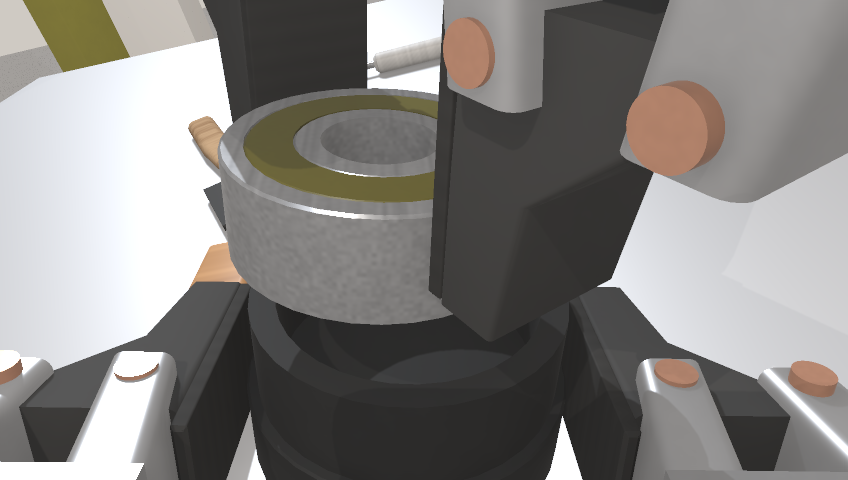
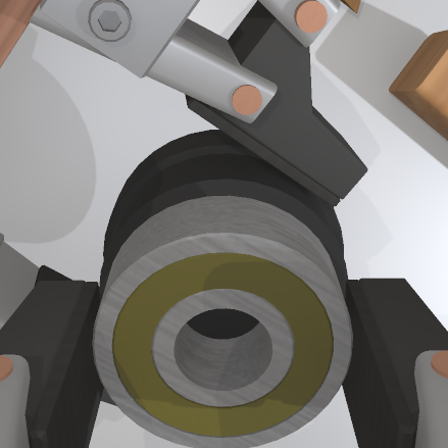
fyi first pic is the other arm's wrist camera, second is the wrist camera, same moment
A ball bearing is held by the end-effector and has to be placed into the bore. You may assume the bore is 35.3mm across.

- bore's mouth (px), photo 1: (409, 288)
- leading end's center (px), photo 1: (378, 232)
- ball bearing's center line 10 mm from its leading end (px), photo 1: (380, 156)
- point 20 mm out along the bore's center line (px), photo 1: (413, 152)
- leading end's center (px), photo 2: (222, 302)
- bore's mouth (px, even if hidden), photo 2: (224, 296)
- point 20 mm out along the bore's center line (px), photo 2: (225, 367)
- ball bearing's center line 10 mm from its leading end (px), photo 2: (223, 341)
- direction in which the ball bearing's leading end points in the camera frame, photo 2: [-0.02, -0.38, 0.92]
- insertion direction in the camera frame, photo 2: [-0.02, -0.35, 0.93]
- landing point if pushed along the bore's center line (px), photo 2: (222, 268)
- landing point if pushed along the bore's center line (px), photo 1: (378, 303)
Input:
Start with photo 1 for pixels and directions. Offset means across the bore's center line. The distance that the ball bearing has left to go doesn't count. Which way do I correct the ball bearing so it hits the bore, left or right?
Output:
right
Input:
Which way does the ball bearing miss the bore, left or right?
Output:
left
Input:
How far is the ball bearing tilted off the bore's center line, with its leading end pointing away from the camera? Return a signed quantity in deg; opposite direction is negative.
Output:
-1
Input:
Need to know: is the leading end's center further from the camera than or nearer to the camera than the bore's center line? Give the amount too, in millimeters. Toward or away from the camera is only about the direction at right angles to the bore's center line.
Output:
3 mm nearer
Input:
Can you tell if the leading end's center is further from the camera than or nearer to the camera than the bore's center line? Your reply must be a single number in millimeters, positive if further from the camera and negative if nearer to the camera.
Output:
-3
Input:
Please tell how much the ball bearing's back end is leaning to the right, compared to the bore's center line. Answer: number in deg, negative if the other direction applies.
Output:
1
